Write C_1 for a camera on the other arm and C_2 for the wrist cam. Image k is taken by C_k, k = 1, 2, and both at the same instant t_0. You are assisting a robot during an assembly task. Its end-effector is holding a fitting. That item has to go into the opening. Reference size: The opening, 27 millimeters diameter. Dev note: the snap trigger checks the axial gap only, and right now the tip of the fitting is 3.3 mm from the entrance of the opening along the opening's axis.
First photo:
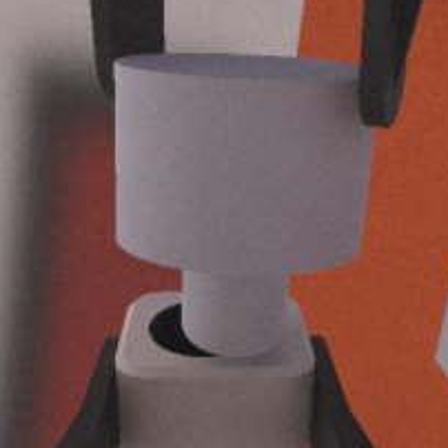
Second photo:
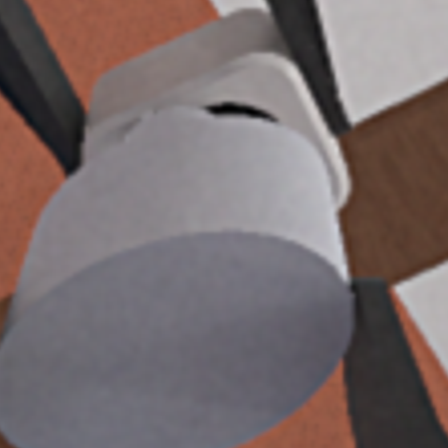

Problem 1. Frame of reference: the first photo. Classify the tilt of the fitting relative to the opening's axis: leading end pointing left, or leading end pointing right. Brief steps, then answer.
Leading end at (233, 328)
50 mm back along its center line: (244, 135)
If it were straight, that would be at (234, 134)
The difference has a component of 9.2 px right
At about 4.41 px/mm, that's 9.2 / 4.41 = 2.1 mm
Its tail end leans asin(2.1 / 50) = 2° that way, so its leading end points left
Answer: left
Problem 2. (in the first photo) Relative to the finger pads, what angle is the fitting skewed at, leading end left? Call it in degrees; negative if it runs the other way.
3
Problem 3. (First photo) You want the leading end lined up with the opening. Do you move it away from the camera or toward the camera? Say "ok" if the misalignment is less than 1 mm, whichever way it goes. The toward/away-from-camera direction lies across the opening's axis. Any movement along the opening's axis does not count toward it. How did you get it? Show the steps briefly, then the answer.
The first photo: leading end at (233, 328), opening at (202, 326)
The second photo: leading end at (182, 163), opening at (229, 166)
Let g be the gap along the axis, d the offset away from the first photo's camera, and s the offset to the right in the first photo
s ≈ 7.8 mm
In the first photo it looks -0.5 mm out along the axis: 0.86 g + 0.51 d - 0.01 s = -0.5
In the second photo it looks -1.8 mm out along the axis: 0.43 g + 0.85 d + 0.29 s = -1.8
Solving: g = 3.3 mm, d = -6.5 mm
Answer: away
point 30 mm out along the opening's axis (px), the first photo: (201, 220)
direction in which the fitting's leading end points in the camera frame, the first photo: [-0.04, 0.95, 0.32]
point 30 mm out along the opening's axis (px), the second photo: (237, 239)
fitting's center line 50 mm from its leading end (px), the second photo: (171, 298)
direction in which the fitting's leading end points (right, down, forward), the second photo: [0.04, -0.29, 0.96]
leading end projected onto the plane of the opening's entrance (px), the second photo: (182, 156)
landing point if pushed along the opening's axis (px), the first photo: (232, 339)
